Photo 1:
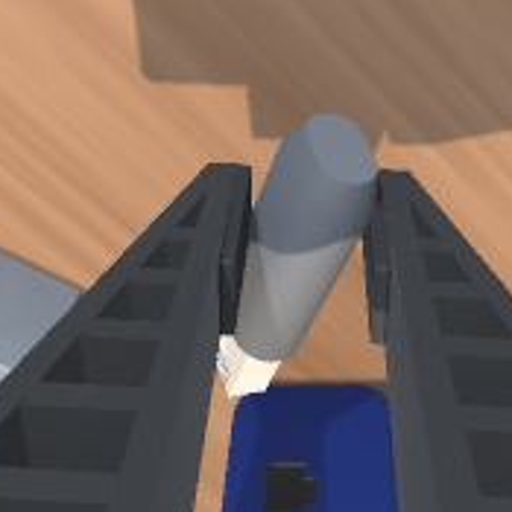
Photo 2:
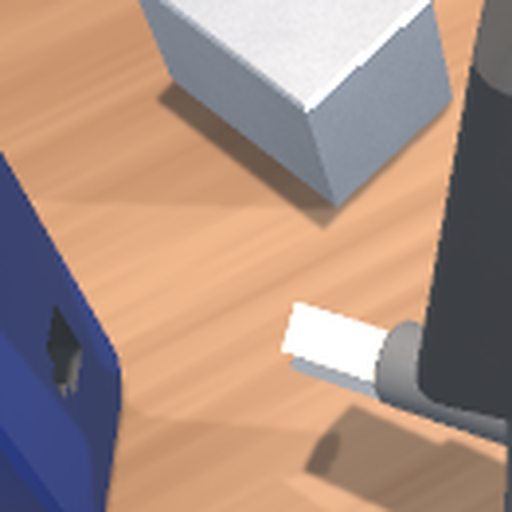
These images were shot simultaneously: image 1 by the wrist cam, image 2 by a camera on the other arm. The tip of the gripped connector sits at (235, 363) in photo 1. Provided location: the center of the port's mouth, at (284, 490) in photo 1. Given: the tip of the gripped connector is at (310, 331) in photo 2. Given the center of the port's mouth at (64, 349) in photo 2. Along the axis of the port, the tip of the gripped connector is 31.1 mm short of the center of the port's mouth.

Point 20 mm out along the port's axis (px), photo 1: (273, 418)
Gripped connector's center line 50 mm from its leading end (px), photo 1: (328, 175)
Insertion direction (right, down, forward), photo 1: [0.12, 0.83, 0.54]
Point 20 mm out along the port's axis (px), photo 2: (217, 354)
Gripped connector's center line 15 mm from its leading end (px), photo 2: (406, 364)
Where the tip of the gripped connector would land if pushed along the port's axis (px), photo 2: (76, 323)
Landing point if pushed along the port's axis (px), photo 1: (256, 477)
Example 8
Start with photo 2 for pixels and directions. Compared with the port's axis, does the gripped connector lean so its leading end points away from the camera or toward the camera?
Away
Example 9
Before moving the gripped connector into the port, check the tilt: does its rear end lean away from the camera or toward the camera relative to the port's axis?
Toward
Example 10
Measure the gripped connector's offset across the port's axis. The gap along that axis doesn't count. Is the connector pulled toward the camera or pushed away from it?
pushed
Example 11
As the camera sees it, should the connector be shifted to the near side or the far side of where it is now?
the near side
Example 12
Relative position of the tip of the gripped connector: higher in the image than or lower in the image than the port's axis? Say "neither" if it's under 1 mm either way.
Higher
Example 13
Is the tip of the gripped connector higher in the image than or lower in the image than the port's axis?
Higher
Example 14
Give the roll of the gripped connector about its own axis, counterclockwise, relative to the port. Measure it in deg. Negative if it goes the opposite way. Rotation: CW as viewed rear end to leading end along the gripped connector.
24
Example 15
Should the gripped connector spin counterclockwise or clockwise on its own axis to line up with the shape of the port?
Clockwise
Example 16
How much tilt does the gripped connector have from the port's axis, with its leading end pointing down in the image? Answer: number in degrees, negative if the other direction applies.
-15
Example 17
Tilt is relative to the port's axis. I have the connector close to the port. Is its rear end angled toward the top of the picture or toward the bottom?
Bottom
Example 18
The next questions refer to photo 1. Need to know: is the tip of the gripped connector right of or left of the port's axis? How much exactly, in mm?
Left, 4.7 mm
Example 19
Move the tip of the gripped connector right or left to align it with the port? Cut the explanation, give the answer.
Right
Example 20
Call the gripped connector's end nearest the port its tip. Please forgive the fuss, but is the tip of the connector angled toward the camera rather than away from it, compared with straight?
No
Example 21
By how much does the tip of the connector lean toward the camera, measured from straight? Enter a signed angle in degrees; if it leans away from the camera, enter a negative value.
-15°
